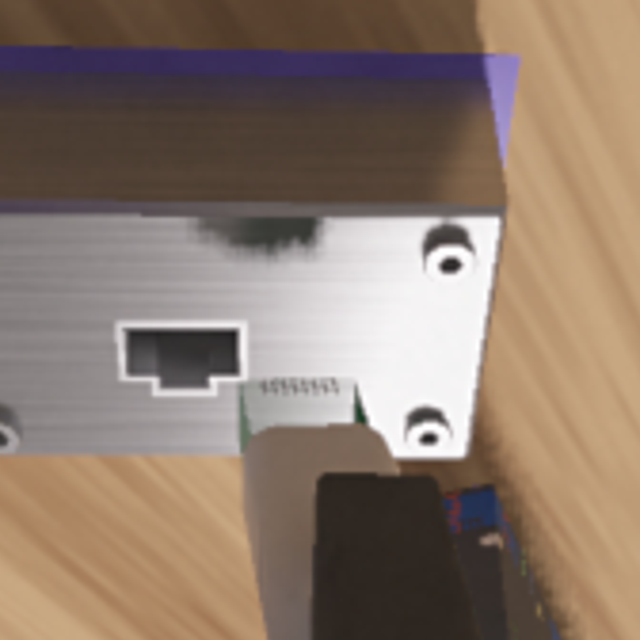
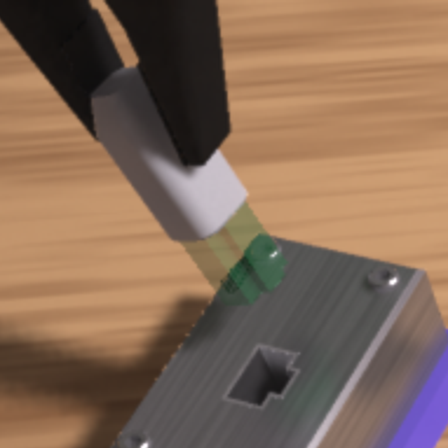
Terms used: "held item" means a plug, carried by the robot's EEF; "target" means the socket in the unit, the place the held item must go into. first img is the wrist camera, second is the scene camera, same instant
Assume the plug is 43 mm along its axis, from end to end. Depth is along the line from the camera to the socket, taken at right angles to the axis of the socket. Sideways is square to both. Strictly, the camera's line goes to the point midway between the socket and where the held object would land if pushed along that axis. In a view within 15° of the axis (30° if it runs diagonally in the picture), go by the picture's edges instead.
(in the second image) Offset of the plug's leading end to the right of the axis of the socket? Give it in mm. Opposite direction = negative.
6.3

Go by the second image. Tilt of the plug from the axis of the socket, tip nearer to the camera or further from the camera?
nearer

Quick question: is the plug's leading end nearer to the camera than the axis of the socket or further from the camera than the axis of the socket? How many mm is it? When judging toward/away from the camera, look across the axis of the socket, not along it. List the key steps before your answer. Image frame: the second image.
The second image: tip at [257, 284], socket at [260, 376]
The first image: tip at [295, 406], socket at [182, 352]
Let g be the gap along the axis, d the offset away from the second image's camera, and s the offset to the right in the second image
s ≈ 6.3 mm
In the second image it looks 14.9 mm out along the axis: 0.7 g + 0.72 d - 0.01 s = 14.9
In the first image it looks 5.0 mm out along the axis: 0.7 g - 0.55 d + 0.46 s = 5.0
Solving: g = 11.0 mm, d = 10.1 mm
So: 10.1 mm further

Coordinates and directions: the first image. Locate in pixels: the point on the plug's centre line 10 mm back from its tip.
[308, 452]

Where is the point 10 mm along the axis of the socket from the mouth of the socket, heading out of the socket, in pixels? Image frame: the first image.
[181, 421]

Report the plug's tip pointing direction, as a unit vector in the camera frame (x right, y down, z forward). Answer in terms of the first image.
[-0.16, -0.54, 0.82]

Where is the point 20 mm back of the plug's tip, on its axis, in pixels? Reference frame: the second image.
[194, 194]

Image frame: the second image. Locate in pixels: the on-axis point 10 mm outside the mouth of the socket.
[242, 339]

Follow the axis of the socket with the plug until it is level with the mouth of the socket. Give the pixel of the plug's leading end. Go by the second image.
[275, 325]

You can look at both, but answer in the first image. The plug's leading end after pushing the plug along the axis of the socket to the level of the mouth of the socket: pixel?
[293, 330]

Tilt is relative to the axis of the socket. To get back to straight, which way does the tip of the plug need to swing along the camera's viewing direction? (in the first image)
Toward the camera

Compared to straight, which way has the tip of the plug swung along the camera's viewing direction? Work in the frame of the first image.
Away from the camera
